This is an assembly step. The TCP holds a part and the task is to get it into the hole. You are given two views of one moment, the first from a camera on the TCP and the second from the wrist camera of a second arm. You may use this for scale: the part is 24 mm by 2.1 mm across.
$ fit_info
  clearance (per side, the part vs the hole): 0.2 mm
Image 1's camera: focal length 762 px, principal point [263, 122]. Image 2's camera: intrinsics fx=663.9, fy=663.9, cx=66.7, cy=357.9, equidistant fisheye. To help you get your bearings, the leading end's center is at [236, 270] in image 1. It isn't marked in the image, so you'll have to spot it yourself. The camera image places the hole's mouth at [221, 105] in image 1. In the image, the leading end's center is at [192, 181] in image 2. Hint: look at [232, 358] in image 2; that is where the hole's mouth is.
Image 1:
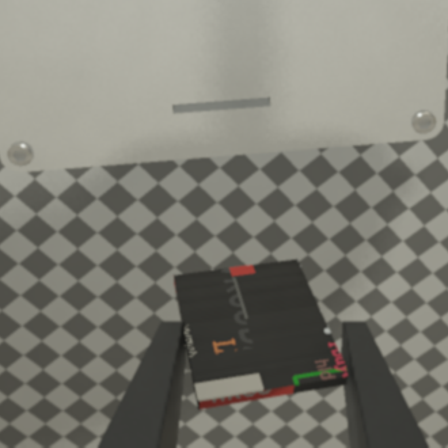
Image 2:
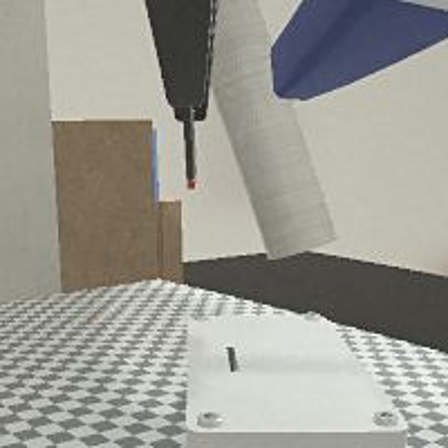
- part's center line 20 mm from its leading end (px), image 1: [258, 340]
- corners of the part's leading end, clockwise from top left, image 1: [173, 274], [297, 258], [296, 267], [173, 283]
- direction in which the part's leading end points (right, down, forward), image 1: [-0.22, -0.41, 0.88]
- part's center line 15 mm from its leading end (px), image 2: [189, 130]
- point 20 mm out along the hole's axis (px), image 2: [233, 294]
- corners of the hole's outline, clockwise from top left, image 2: [226, 347], [233, 347], [239, 371], [230, 371]
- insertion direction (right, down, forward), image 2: [0.06, 0.96, 0.29]
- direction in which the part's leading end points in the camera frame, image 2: [0.10, 0.90, 0.41]
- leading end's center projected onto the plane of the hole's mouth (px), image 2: [195, 359]
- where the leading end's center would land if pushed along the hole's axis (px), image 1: [226, 146]

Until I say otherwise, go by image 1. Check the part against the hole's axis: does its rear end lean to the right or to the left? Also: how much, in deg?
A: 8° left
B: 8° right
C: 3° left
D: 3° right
B

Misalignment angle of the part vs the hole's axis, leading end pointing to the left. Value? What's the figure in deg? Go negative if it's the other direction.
8

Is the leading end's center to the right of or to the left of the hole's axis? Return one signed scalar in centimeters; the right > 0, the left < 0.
0.03

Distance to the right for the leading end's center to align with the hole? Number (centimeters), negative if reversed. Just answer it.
-0.03

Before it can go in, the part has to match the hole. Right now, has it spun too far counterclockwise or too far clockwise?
clockwise

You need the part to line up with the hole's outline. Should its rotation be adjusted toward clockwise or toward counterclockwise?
It should be adjusted toward counterclockwise.

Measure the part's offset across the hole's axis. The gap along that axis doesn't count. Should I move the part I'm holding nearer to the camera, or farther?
I should move it nearer.

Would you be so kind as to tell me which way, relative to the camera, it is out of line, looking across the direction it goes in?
Away from the camera

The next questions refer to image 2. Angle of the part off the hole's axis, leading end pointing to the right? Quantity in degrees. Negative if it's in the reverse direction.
1
